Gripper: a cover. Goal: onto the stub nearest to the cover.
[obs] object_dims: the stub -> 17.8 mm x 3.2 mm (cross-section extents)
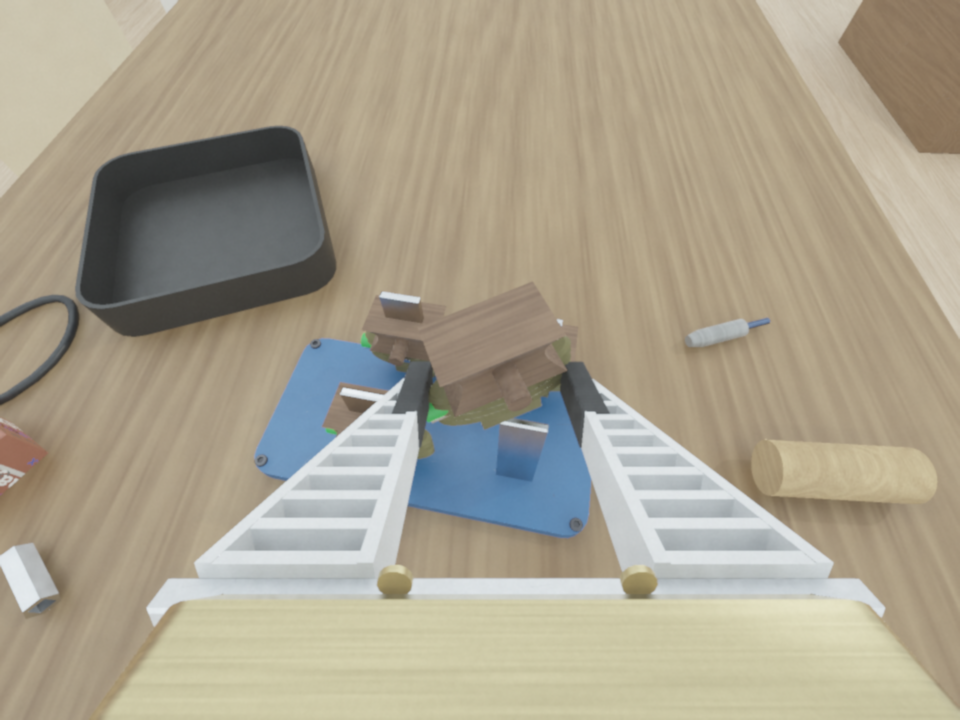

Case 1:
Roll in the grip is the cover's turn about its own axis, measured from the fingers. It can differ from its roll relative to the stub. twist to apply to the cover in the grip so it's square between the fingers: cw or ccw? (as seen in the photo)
cw
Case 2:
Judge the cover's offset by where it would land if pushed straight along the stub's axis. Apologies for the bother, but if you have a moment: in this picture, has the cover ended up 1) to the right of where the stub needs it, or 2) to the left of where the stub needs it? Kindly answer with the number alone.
2
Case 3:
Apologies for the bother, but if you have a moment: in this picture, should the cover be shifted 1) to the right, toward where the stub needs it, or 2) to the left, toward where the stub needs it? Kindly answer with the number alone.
1
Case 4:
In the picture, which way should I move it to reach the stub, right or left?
right
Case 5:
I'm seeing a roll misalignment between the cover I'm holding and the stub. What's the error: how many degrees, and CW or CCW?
32° CCW
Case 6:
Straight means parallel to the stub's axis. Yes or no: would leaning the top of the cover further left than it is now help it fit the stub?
no
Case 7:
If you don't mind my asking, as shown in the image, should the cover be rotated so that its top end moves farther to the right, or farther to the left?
Its top end should move 9° farther to the right.
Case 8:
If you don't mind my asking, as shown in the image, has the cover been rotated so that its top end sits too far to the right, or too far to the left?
Its top end sits 9° too far to the left.
